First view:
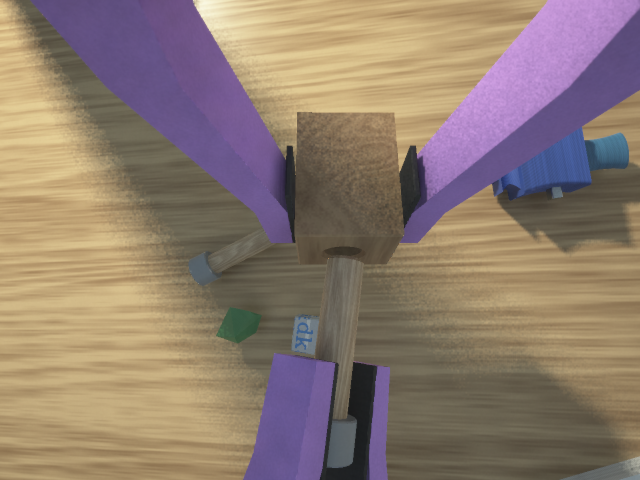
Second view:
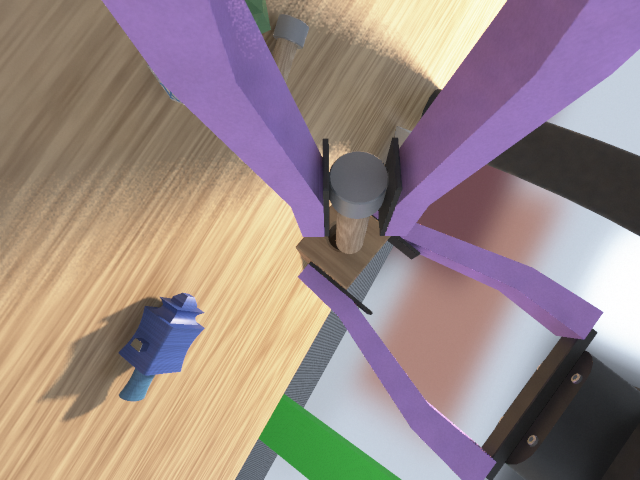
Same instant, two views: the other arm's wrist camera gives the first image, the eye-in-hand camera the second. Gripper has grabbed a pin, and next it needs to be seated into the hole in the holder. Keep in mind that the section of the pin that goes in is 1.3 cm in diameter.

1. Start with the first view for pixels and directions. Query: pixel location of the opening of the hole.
[343, 253]

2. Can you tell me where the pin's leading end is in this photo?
[346, 258]

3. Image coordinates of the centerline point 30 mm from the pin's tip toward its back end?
[335, 346]

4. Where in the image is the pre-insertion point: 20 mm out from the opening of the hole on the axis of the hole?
[344, 308]

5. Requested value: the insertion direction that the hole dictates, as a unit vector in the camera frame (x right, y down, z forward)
[0.00, -0.94, 0.35]

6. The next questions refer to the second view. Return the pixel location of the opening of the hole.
[342, 235]

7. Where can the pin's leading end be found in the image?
[349, 241]

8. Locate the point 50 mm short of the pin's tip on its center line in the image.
[356, 195]

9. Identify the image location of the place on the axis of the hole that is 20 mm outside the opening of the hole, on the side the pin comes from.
[343, 227]

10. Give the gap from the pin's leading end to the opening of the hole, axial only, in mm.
3.4 mm

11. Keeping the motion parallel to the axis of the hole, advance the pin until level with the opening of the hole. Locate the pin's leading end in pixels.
[349, 242]

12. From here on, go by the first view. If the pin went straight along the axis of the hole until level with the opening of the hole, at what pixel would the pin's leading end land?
[345, 249]

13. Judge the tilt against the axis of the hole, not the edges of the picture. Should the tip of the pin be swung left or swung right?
It should be swung left.

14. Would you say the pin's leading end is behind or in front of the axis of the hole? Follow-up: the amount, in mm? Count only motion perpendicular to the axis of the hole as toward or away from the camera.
in front, 4.6 mm

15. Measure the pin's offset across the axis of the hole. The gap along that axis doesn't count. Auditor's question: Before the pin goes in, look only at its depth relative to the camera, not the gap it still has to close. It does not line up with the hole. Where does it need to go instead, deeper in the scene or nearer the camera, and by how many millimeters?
Deeper in the scene, 4.6 mm

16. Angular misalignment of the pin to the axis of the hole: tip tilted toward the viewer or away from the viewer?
toward

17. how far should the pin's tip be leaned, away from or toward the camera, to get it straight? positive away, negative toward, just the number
+5°

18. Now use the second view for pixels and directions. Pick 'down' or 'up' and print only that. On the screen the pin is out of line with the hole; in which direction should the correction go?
up

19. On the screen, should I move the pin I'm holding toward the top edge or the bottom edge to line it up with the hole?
top
